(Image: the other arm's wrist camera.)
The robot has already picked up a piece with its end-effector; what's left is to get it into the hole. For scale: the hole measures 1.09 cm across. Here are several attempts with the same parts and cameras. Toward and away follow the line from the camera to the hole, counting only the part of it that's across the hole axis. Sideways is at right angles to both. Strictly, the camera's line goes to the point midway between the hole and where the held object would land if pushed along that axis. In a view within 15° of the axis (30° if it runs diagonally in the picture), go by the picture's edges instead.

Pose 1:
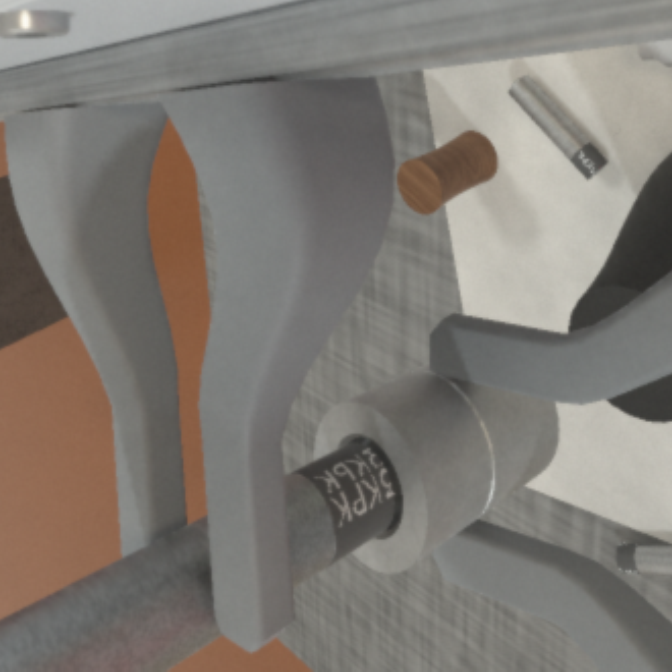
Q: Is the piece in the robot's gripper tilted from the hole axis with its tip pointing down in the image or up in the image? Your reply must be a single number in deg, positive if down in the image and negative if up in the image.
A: 0
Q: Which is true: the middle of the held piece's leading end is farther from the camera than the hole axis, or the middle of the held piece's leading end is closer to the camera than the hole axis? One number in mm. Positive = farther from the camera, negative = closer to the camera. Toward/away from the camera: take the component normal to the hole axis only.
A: 0.0

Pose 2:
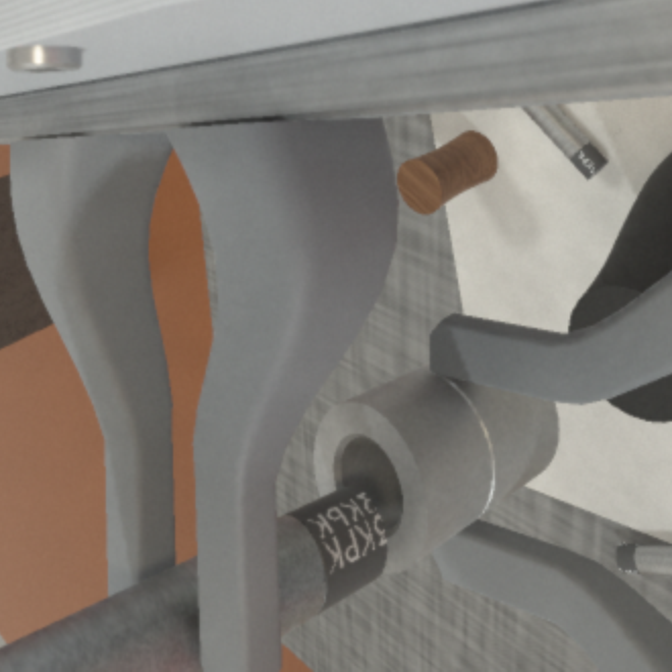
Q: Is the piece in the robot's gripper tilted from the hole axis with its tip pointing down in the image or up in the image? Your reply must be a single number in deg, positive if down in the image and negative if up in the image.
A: 3

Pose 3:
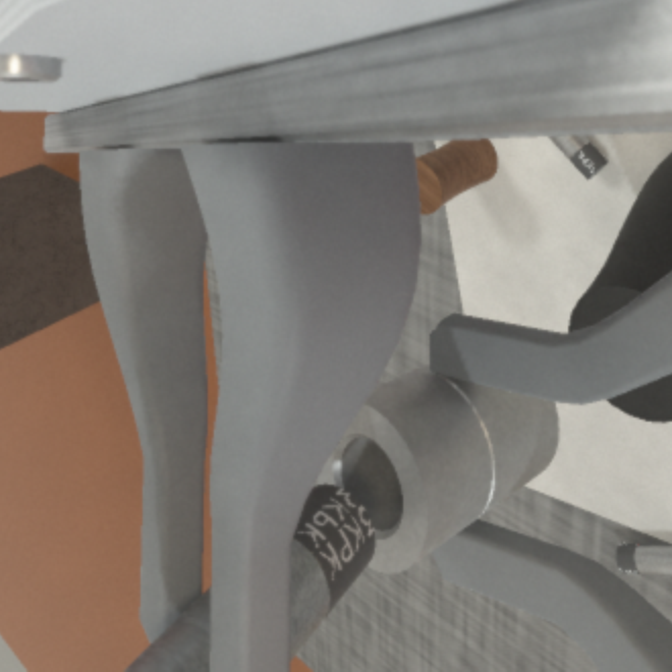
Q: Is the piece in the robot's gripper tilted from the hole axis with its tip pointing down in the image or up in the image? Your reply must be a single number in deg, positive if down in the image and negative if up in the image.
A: -12

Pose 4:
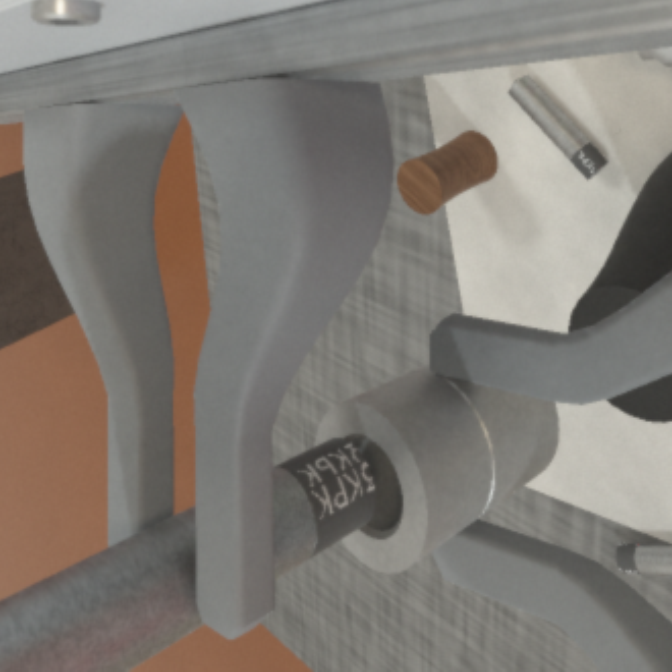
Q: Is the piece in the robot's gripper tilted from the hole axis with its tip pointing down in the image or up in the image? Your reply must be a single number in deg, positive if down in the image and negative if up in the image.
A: 0
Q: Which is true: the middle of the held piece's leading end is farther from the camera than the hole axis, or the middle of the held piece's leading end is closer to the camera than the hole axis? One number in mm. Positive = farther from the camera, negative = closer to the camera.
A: 2.4
